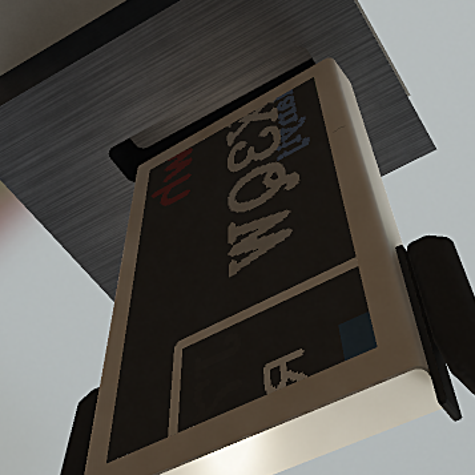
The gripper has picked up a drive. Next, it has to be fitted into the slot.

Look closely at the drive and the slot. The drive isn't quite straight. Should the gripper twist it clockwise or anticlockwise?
clockwise
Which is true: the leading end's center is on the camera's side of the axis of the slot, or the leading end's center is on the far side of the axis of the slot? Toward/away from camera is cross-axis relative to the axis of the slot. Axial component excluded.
Camera's side
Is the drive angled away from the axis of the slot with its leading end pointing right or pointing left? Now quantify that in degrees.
0°
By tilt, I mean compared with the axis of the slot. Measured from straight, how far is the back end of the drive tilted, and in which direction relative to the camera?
6°, away from the camera
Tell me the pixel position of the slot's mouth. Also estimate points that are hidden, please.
(213, 117)
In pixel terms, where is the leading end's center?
(240, 128)
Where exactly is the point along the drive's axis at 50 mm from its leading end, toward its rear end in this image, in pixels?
(247, 282)
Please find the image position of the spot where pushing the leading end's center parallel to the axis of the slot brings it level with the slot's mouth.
(240, 111)
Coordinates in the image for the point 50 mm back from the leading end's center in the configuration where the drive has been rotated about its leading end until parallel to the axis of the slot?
(245, 262)
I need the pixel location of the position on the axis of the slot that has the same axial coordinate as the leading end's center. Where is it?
(212, 134)
